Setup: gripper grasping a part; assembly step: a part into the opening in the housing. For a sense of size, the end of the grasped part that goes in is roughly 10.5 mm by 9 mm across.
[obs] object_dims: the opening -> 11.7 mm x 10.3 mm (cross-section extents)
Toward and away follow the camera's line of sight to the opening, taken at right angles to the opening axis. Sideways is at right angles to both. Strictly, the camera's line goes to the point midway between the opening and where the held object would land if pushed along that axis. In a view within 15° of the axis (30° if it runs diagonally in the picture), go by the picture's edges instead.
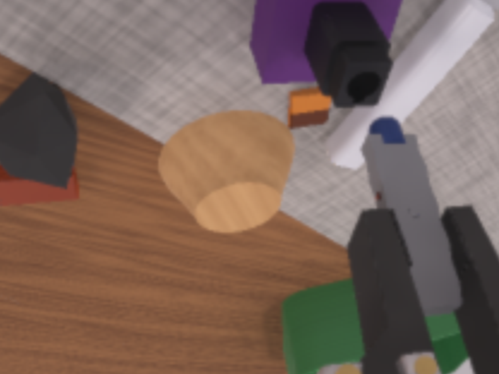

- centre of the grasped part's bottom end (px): x=383, y=125
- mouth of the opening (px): x=363, y=85
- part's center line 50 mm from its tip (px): x=430, y=304
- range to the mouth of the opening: 15.4 cm
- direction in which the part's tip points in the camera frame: [0.01, -0.82, 0.58]
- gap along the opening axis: 11.4 mm
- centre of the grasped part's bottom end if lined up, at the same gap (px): x=378, y=116
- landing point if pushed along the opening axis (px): x=368, y=94

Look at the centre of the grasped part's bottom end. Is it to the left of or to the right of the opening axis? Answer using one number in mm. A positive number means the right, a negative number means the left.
0.2

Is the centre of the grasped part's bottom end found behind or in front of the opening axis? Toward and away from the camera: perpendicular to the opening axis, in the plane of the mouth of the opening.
behind

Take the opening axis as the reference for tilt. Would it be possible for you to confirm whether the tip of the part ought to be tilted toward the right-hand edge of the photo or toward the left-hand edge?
It ought to be tilted toward the left-hand edge.
